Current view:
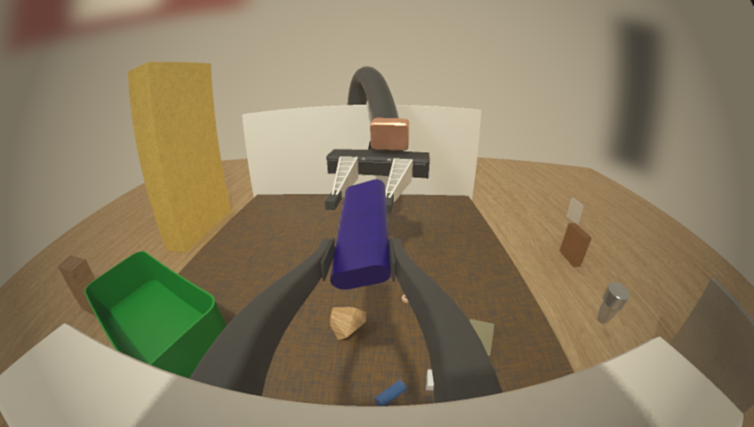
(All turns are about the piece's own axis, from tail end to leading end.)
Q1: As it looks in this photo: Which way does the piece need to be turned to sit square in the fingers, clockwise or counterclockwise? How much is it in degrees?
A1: 17 degrees clockwise
